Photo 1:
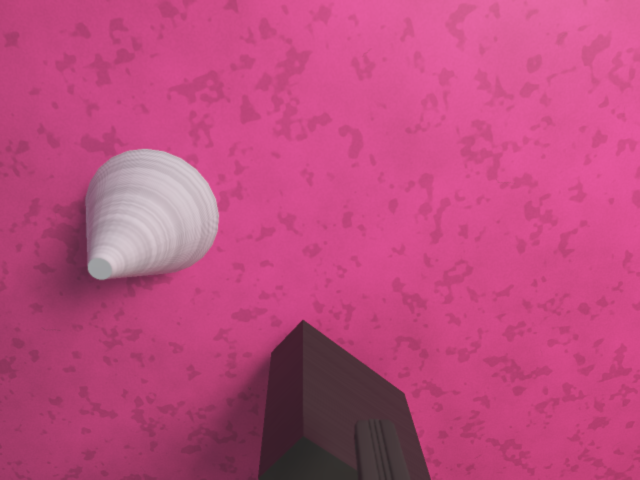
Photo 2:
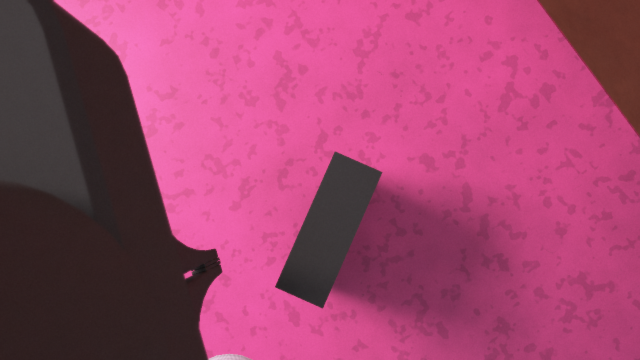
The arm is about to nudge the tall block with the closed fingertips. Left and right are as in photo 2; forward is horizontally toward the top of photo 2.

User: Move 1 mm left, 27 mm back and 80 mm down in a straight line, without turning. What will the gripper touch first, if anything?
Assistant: Nothing
